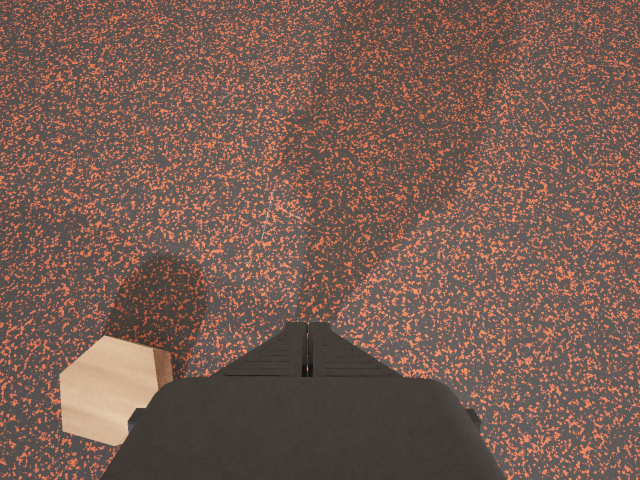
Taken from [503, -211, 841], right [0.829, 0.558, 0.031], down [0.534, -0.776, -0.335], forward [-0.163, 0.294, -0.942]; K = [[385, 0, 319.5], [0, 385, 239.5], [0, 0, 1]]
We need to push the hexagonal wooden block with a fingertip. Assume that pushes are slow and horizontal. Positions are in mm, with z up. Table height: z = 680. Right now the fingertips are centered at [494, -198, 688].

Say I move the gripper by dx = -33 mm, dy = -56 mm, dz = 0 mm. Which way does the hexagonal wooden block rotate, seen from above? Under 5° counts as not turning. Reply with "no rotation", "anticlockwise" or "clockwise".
clockwise

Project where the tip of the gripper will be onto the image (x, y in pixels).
[142, 413]

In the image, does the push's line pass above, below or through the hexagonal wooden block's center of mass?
Below it

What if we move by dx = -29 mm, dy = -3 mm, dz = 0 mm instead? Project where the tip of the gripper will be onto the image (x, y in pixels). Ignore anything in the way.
[243, 299]

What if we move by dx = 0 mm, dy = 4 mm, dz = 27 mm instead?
[314, 316]
